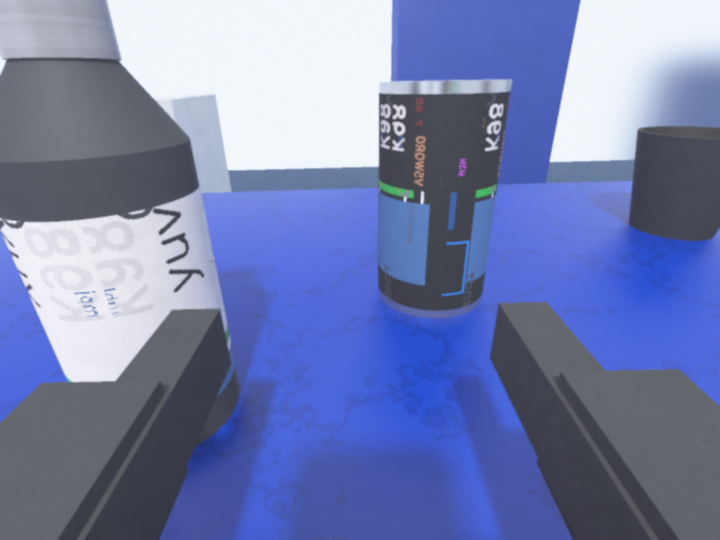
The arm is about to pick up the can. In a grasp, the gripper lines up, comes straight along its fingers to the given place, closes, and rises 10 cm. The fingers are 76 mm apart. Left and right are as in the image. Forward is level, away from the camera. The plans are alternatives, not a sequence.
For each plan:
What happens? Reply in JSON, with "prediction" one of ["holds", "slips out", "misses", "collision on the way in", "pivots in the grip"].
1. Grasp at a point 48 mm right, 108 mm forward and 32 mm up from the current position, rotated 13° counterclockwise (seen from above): {"prediction": "slips out"}
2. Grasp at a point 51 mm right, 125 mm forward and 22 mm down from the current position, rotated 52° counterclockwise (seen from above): {"prediction": "holds"}
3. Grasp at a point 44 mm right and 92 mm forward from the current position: {"prediction": "misses"}
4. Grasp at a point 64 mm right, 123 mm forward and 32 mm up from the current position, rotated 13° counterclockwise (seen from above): {"prediction": "collision on the way in"}
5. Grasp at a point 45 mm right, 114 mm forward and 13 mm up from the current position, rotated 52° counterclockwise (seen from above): {"prediction": "collision on the way in"}
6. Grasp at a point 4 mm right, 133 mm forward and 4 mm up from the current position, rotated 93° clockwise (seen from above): {"prediction": "misses"}
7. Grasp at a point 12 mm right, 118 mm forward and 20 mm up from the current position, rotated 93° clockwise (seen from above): {"prediction": "collision on the way in"}
